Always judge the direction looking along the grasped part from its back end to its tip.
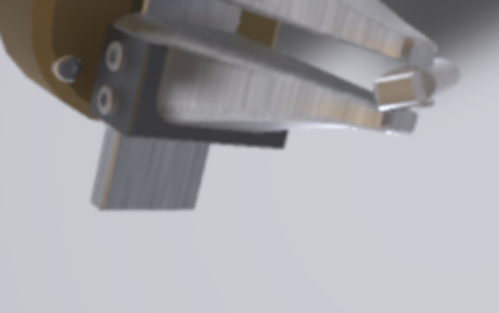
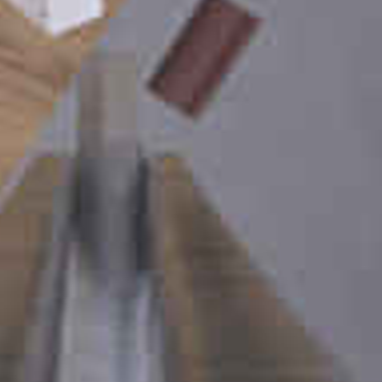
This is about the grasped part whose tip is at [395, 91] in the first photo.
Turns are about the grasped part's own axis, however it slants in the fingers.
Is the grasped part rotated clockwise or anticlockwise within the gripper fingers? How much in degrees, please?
26.6° clockwise
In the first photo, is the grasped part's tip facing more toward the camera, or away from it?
toward
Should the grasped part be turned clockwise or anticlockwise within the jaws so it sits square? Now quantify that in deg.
26.6° anticlockwise
